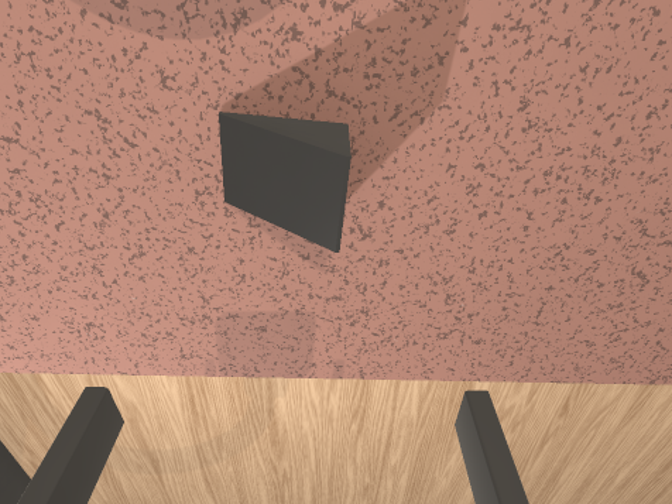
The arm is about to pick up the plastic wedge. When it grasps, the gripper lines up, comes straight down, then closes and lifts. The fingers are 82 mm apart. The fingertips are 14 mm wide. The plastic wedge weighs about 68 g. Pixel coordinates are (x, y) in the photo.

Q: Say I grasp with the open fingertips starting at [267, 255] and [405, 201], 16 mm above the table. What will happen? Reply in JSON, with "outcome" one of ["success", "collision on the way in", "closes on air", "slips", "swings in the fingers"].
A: {"outcome": "slips"}
